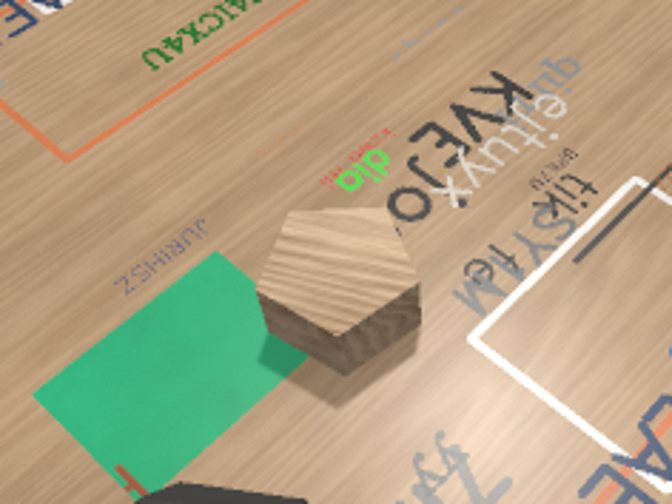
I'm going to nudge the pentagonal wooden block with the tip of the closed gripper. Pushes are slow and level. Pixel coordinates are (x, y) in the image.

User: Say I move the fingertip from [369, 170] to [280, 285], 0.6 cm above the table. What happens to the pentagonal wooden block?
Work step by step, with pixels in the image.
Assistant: In the image, it goes mostly down.
The center of mass is at [341, 286]. Projected to the push's height, it's at [343, 298].
The push's line passes left of the center of mass.
Pushing down, left of the center of mass, turns it counterclockwise.
Answer: It slides, and turns counterclockwise by about 40° (seen from above).
